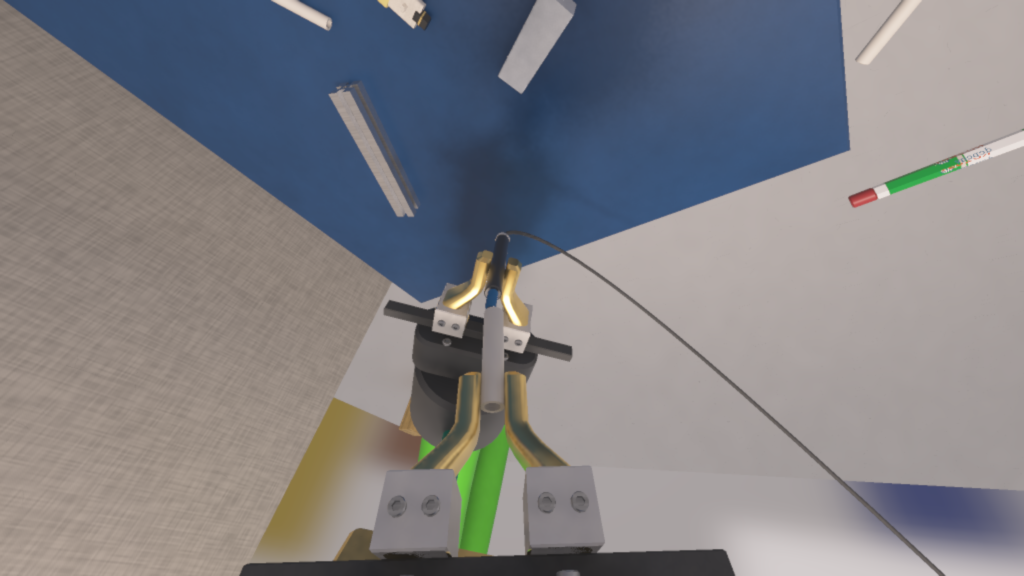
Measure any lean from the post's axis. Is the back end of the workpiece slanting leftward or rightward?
It slants rightward.

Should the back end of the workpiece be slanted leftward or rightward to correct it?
It should be slanted leftward.

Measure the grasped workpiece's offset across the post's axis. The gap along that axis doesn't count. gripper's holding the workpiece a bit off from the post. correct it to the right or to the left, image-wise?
to the left

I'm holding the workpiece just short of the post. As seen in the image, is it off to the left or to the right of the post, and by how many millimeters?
To the right, 1.8 mm

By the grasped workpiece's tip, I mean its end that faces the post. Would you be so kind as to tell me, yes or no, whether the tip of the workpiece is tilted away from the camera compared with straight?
No
